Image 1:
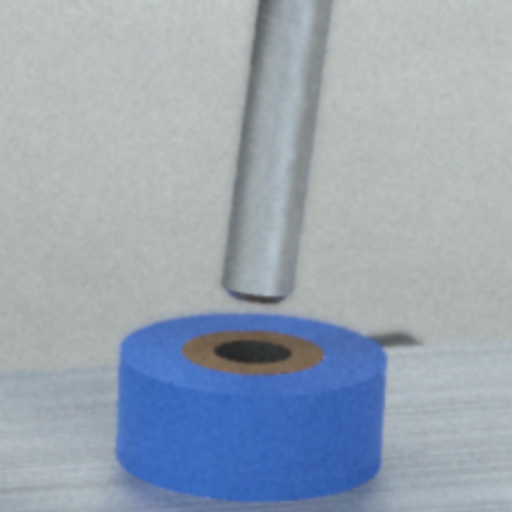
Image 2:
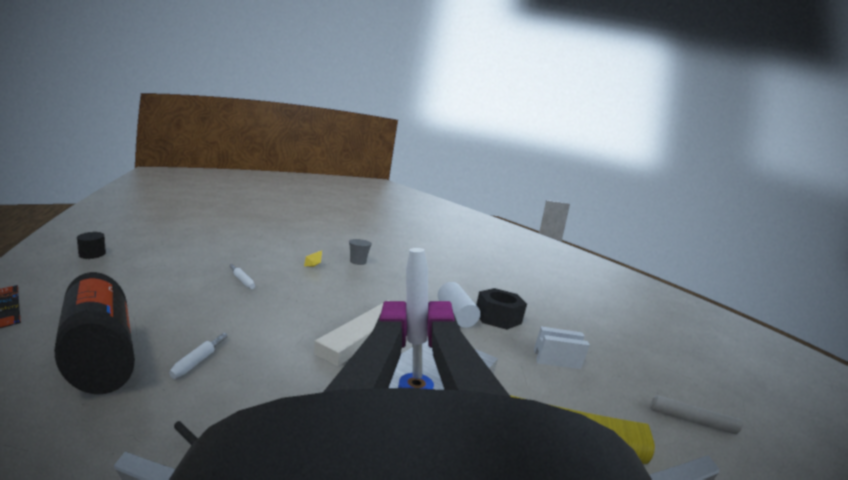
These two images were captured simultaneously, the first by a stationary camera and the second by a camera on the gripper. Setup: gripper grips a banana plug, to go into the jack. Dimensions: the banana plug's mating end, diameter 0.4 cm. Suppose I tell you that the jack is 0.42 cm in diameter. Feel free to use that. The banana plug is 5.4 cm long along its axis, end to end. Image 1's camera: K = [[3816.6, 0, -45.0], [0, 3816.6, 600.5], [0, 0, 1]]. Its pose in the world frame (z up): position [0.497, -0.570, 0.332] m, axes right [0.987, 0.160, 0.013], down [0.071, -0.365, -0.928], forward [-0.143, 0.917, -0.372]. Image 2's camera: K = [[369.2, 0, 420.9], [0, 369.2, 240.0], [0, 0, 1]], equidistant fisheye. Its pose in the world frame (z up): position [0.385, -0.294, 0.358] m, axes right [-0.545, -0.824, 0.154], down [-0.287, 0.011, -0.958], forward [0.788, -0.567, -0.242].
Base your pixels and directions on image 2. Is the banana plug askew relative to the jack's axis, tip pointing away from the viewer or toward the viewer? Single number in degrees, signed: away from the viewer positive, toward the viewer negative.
+1
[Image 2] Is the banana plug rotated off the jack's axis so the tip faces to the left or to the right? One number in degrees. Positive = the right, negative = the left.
+9
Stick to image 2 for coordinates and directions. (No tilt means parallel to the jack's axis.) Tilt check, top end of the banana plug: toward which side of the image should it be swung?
Right
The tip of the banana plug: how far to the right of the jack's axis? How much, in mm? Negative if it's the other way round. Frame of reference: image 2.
-0.1
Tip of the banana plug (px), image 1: (255, 299)
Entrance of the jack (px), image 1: (252, 352)
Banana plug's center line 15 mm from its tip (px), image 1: (292, 21)
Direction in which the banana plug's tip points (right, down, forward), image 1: [-0.11, 0.96, 0.26]
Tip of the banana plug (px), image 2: (417, 376)
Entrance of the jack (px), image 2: (416, 382)
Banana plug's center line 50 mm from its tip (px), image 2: (417, 260)
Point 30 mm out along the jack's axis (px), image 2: (428, 318)
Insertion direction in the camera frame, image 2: [-0.15, 0.96, 0.24]
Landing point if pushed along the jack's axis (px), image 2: (416, 382)
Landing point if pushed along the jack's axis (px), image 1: (253, 352)
